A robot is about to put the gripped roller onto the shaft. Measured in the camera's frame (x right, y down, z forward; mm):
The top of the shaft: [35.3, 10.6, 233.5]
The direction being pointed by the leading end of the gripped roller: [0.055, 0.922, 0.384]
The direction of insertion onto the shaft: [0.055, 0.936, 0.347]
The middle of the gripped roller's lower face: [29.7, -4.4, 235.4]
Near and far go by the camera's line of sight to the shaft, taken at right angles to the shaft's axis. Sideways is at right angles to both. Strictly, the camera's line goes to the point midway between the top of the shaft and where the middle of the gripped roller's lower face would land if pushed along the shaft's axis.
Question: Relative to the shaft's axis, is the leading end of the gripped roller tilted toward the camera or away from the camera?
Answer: Away
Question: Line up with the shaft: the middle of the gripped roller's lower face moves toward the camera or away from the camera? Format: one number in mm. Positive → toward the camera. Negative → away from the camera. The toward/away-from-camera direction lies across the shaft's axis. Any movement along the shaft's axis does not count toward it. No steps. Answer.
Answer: 6
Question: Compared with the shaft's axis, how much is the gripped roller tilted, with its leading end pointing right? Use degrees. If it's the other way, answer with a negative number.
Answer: 0
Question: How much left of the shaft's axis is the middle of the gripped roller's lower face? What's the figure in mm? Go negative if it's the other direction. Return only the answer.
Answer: 6
